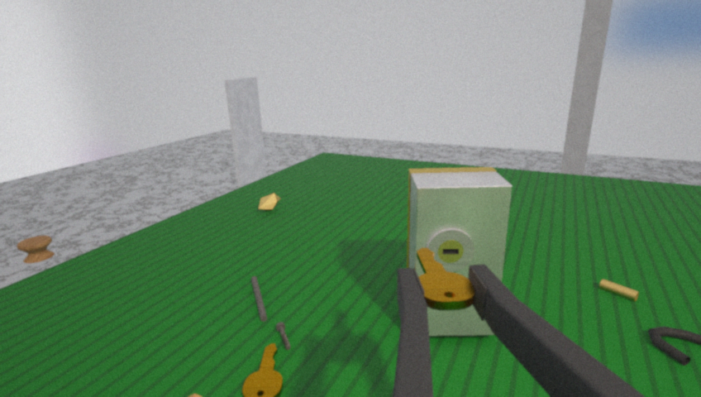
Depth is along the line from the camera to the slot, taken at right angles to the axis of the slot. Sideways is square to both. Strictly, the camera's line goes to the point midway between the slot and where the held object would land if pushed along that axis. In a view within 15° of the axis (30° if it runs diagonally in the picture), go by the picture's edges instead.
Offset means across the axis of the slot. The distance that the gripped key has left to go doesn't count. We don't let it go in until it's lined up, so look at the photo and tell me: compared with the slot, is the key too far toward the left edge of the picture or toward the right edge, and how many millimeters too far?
Toward the left edge, 11.7 mm
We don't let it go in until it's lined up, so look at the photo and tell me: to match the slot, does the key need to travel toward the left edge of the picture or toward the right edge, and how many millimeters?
Toward the right edge, 11.7 mm
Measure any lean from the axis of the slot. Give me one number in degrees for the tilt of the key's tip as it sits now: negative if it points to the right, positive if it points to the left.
+4°
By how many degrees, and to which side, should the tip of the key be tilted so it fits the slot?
4° to the right
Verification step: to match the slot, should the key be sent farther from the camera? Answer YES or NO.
YES
